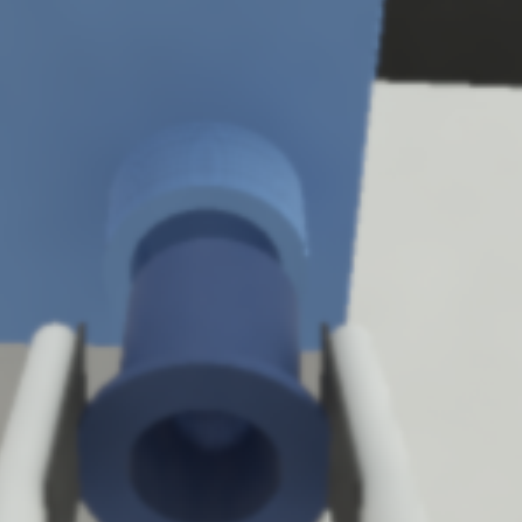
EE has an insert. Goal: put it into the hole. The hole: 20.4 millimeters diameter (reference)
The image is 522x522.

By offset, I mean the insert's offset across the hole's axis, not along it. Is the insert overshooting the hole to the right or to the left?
right

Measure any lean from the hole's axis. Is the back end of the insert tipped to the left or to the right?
left

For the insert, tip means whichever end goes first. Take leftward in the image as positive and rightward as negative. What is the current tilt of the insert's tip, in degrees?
-2°

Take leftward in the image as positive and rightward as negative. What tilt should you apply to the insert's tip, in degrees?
2°

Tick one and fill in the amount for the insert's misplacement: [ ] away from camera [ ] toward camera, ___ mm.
Toward camera, 11 mm

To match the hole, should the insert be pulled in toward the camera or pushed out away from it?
Pushed out
